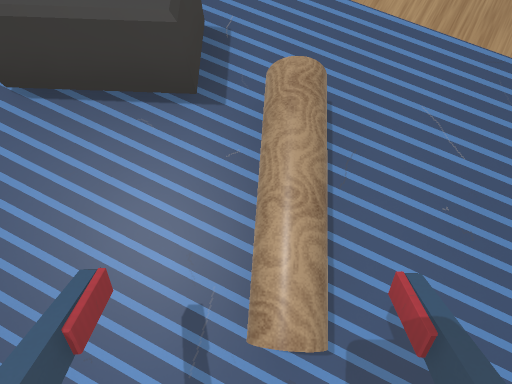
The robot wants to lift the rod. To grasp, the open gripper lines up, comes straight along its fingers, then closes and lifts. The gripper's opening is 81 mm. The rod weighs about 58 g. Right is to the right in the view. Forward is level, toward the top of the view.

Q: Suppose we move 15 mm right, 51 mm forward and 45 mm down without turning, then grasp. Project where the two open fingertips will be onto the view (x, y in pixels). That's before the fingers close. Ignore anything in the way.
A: (199, 173) and (367, 175)

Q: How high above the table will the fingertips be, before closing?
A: 10 mm

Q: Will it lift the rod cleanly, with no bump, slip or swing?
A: Yes

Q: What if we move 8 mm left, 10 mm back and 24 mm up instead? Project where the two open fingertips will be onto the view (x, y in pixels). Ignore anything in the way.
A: (8, 324) and (411, 328)

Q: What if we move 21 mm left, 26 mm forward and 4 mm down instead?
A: (61, 195) and (310, 198)

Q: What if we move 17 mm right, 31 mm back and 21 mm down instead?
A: (177, 380) and (428, 382)

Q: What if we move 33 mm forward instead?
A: (126, 172) and (376, 176)

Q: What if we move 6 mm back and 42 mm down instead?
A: (152, 299) and (349, 301)

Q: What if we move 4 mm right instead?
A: (124, 278) and (404, 282)
